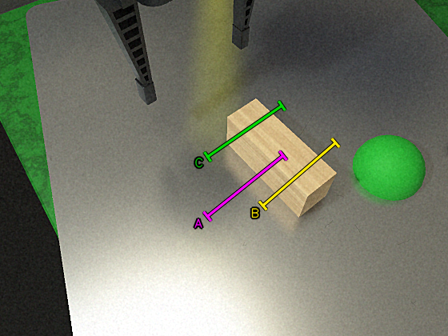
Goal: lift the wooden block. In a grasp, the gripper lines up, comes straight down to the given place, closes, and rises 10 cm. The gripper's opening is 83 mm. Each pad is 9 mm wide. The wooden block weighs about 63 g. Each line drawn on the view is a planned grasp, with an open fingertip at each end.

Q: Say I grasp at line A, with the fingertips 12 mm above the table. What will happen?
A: A finger hits the wooden block on the way in.
